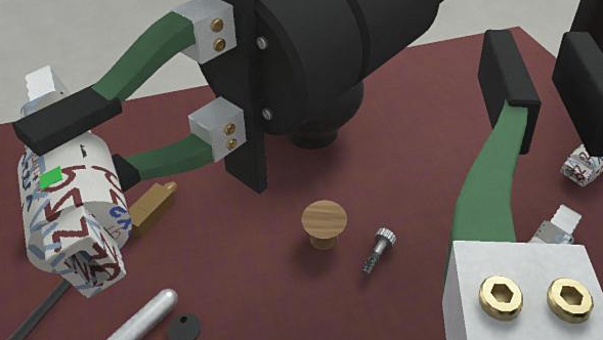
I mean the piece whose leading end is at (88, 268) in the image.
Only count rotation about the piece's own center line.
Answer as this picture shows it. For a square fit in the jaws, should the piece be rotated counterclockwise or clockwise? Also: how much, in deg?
14 deg clockwise
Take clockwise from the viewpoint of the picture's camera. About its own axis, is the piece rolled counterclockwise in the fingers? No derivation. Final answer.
yes
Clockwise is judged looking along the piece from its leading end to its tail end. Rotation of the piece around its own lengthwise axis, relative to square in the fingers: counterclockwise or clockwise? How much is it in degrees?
14 deg counterclockwise
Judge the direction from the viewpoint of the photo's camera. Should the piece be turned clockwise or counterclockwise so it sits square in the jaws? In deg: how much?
14 deg clockwise
